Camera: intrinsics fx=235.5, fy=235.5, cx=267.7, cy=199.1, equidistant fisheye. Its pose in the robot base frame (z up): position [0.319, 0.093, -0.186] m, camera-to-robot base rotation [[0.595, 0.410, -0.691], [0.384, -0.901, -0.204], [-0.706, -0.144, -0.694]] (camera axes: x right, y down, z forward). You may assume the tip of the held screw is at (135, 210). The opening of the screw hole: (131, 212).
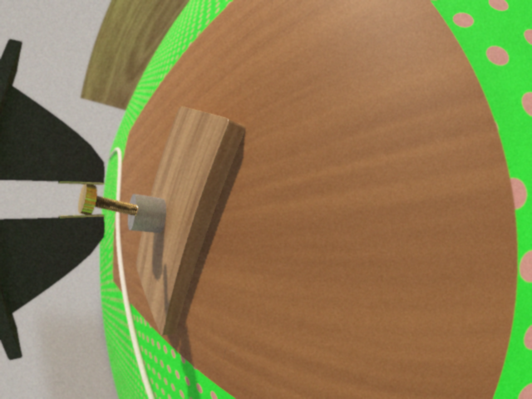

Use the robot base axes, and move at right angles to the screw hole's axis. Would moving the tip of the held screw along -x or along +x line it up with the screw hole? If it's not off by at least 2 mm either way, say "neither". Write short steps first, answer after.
Move toward the bottom of the picture ≈ 1.0 mm, along [0.43, -0.90, 0.00]
Move to the far side ≈ 12.3 mm, along [-0.90, -0.43, 0.00]
x: 1.0 × 0.43 + 12.3 × -0.9 = -10.6 mm
Answer: -x
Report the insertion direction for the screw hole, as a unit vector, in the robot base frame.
[0.00, 0.00, -1.00]
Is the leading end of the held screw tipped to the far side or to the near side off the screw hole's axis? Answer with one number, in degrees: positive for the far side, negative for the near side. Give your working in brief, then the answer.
If it were straight, the held screw would be seen about 78° from end-on
It's seen about 64° from end-on
Its rear end leans 78 - 64 = 14° to the near side, so its leading end points to the far side
Answer: 14
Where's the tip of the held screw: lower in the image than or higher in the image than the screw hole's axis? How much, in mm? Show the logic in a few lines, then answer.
Leading end at (135, 210), screw hole at (131, 212)
Gap along the axis ≈ 0.7 mm
Pushed straight in, it lands at (137, 210)
Its miss has a component of 2.1 px toward the top of the picture
Scale that way ≈ 2.17 px/mm
Offset = 2.1 / 2.17 = 1.0 mm
Answer: Higher, 1.0 mm
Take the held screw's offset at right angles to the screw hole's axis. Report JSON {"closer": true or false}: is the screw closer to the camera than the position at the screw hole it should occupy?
{"closer": true}
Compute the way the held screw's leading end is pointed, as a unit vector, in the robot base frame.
[-0.19, -0.16, -0.97]
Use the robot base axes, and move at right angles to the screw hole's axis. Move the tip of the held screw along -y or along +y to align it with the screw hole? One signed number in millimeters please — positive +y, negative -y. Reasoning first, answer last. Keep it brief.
Move toward the bottom of the picture ≈ 1.0 mm, along [0.43, -0.90, 0.00]
Move to the far side ≈ 12.3 mm, along [-0.90, -0.43, 0.00]
y: 1.0 × -0.9 + 12.3 × -0.43 = -6.2 mm
Answer: -6.2
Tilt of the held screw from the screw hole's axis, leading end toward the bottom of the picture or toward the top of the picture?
Down
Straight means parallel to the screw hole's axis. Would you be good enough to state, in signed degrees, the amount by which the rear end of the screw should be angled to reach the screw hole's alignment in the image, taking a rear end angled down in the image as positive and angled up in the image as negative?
+4°
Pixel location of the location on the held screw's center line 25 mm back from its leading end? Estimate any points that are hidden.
(83, 198)
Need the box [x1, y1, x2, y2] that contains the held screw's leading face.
[133, 205, 138, 215]
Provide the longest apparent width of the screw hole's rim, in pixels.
11 px
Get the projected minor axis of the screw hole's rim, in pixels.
2 px
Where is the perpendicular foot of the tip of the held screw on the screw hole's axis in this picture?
(130, 211)
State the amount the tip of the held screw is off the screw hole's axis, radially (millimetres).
12.3 mm
